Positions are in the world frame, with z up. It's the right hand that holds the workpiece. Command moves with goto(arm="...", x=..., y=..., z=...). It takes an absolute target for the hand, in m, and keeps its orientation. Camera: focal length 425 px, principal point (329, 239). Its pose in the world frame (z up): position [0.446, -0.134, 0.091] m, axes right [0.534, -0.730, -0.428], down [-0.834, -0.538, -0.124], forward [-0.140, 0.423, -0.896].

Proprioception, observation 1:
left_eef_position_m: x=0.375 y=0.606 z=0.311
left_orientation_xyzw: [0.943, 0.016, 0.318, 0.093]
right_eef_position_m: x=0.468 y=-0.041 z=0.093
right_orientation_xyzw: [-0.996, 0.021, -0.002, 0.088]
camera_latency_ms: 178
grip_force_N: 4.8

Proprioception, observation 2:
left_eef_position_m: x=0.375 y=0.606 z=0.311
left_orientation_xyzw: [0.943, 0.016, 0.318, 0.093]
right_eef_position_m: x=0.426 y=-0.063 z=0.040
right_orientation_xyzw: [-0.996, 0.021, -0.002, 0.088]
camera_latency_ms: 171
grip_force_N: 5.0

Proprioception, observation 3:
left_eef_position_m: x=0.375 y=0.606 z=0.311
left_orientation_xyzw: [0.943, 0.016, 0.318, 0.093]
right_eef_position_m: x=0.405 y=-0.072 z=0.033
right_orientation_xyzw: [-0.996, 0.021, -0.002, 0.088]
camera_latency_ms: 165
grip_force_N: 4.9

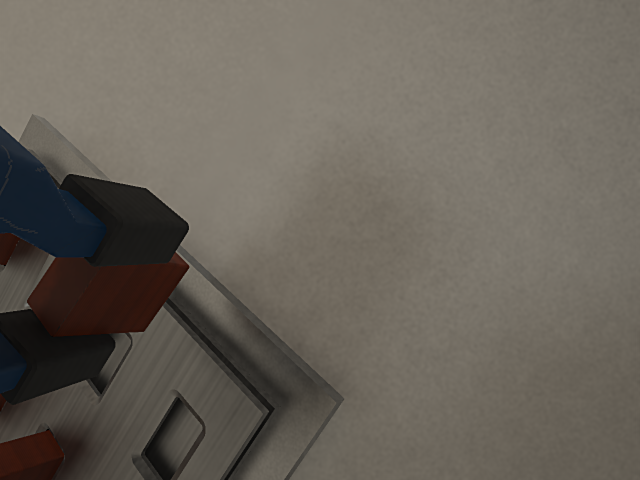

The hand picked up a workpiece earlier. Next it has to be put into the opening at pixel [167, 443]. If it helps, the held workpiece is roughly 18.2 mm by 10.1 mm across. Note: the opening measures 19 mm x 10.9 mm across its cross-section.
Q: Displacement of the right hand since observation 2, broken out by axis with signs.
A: x=-0.021 y=-0.009 z=-0.007
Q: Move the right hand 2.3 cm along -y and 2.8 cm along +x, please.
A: goto(arm="right", x=0.433, y=-0.095, z=0.033)
